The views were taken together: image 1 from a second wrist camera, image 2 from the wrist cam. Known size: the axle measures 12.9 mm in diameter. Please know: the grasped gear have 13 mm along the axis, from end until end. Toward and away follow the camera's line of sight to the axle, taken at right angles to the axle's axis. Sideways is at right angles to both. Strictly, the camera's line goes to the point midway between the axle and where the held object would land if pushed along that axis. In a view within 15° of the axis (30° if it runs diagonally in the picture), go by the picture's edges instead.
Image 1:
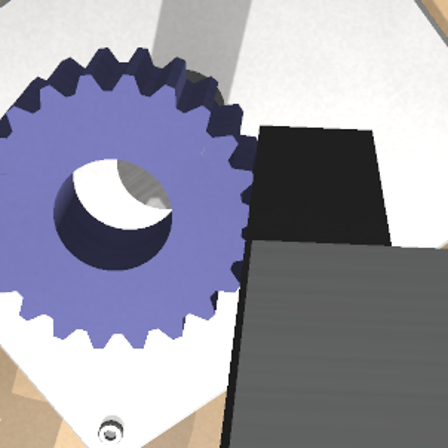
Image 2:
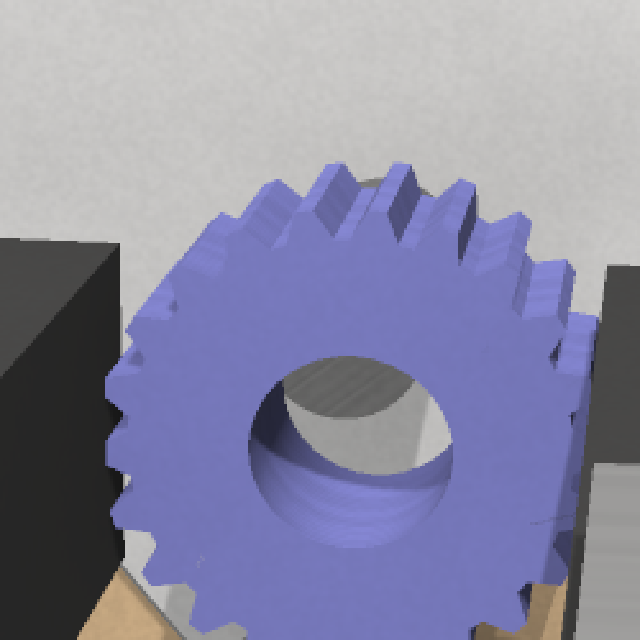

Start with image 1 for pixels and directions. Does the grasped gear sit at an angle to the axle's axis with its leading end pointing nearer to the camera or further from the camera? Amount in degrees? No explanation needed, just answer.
0 degrees
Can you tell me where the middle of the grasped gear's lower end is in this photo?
(128, 178)
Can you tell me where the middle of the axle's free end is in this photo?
(165, 164)
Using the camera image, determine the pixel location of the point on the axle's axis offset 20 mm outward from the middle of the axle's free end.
(146, 220)
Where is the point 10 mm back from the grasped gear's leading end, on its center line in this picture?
(116, 206)
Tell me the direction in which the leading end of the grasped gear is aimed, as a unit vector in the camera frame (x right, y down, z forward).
[0.00, -0.24, 0.97]
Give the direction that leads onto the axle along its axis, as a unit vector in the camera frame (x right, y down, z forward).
[0.00, -0.24, 0.97]
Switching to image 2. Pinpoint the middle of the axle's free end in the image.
(341, 341)
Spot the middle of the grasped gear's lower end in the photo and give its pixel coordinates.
(377, 386)
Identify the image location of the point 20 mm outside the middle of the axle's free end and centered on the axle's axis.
(296, 437)
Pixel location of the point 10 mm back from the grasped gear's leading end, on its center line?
(357, 436)
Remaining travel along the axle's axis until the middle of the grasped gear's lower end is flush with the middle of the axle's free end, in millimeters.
7.8 mm
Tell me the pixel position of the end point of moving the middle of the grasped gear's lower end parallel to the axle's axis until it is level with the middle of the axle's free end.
(391, 351)
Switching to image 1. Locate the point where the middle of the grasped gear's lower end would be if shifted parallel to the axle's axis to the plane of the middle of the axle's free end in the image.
(136, 158)
